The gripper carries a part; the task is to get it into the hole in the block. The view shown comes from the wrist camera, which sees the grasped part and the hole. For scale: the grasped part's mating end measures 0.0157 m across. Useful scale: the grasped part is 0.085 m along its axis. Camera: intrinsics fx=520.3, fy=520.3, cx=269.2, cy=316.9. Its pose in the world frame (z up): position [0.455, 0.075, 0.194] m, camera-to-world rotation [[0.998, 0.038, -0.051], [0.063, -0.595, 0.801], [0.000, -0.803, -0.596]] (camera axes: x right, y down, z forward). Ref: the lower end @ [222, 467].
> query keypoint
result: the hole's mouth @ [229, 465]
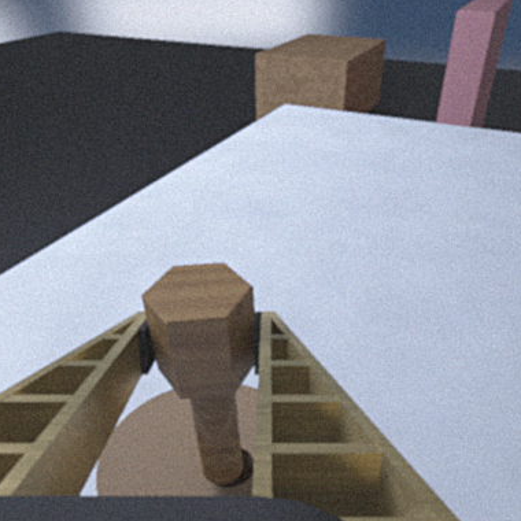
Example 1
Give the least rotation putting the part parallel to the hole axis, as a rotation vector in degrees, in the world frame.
[-3, 1, 0]

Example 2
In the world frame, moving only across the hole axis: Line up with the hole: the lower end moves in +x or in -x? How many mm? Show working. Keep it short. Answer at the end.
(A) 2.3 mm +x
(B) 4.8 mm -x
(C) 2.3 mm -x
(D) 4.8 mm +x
Move right ≈ 2.8 mm, along [0.98, 0.19, 0.00]
Move away from the camera ≈ 2.1 mm, along [-0.19, 0.98, 0.00]
x: 2.8 × 0.98 + 2.1 × -0.19 = 2.3 mm
Answer: A

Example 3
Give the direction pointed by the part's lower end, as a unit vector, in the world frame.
[0.02, 0.05, -1.00]

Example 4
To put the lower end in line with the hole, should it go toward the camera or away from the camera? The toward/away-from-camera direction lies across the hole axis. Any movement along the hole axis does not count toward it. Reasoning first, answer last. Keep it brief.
Lower end at [222, 467], hole at [229, 465]
Gap along the axis ≈ 2.0 mm
Pushed straight in, it lands at [222, 471]
Its miss has a component of 4.4 px toward the camera
Scale that way ≈ 2.12 px/mm
Offset = 4.4 / 2.12 = 2.1 mm
Answer: away

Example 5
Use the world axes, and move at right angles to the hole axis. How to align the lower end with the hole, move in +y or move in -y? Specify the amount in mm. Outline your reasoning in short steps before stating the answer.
Move right ≈ 2.8 mm, along [0.98, 0.19, 0.00]
Move away from the camera ≈ 2.1 mm, along [-0.19, 0.98, 0.00]
y: 2.8 × 0.19 + 2.1 × 0.98 = 2.6 mm
Answer: +y, 2.6 mm

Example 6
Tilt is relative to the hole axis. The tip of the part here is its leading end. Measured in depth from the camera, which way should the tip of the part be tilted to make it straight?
Toward the camera

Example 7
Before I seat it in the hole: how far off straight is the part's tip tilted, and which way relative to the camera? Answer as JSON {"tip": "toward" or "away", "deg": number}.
{"tip": "away", "deg": 2}

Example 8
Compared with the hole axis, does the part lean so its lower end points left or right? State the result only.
right

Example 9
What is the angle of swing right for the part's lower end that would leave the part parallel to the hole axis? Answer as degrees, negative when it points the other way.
-2
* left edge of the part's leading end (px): [204, 470]
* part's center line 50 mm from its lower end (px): [209, 376]
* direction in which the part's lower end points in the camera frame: [0.03, 0.77, 0.63]
